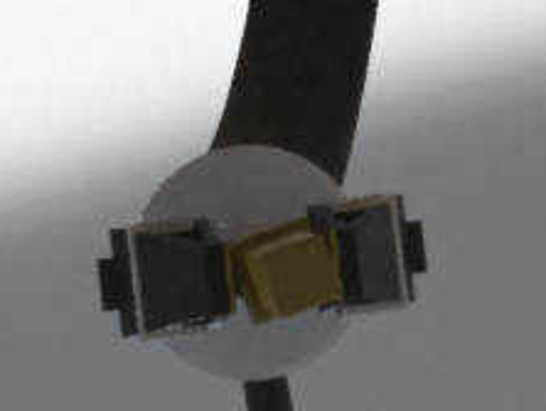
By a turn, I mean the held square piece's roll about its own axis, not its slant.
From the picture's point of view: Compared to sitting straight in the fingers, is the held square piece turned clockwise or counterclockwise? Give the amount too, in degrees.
Counterclockwise, 14°
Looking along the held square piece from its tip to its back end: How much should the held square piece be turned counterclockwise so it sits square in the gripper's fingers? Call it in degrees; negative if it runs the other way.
-14
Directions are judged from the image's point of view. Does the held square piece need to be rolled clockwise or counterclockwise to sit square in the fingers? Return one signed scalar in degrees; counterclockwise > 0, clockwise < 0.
-14
